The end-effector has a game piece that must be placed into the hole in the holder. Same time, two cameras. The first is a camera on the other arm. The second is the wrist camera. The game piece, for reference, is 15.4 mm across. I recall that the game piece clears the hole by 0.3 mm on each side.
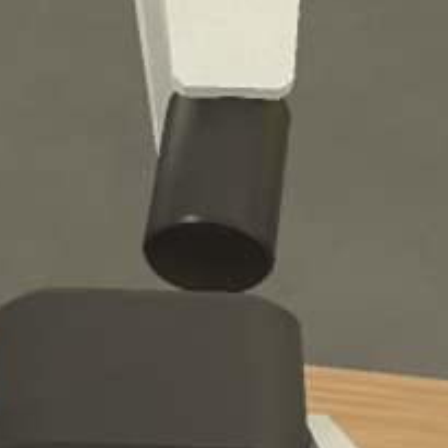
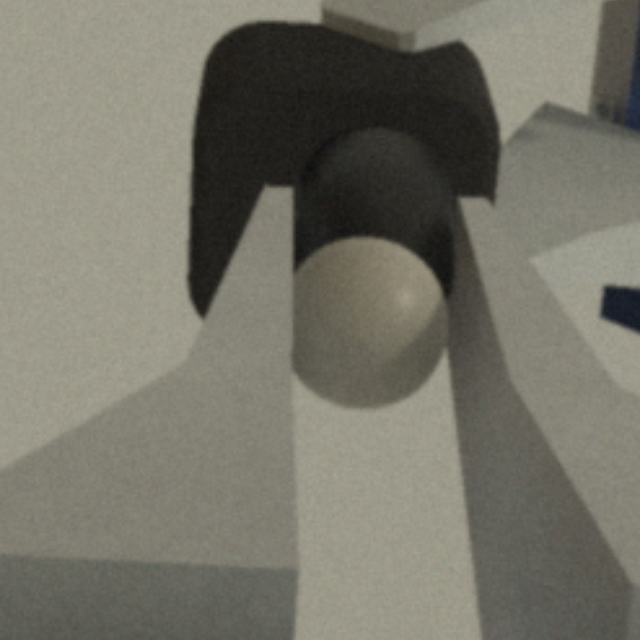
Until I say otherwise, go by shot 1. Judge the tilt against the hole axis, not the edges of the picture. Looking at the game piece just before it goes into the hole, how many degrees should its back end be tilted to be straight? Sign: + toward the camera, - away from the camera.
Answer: +5°
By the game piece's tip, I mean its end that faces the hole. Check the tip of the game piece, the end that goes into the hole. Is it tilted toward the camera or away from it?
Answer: Toward the camera
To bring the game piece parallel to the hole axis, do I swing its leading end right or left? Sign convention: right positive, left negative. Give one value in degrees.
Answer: 8
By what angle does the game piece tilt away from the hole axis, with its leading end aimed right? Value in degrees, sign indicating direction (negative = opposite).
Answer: -8
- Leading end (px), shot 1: (207, 259)
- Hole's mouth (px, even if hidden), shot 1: (171, 345)
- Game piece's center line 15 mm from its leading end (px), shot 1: (221, 161)
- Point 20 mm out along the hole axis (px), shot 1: (169, 196)
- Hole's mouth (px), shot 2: (370, 192)
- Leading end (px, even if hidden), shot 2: (376, 199)
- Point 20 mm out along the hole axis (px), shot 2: (377, 274)
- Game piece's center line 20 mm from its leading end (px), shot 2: (370, 257)
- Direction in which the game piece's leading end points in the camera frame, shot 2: [0.07, -0.20, 0.98]
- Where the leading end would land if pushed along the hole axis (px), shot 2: (372, 157)
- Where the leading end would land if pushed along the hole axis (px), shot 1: (209, 347)
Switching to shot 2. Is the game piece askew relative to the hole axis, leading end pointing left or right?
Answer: Right
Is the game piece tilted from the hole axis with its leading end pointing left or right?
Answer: Right
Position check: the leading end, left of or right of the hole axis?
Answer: Right
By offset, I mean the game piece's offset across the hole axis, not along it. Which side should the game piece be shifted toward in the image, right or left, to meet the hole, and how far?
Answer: Left, 0.7 mm
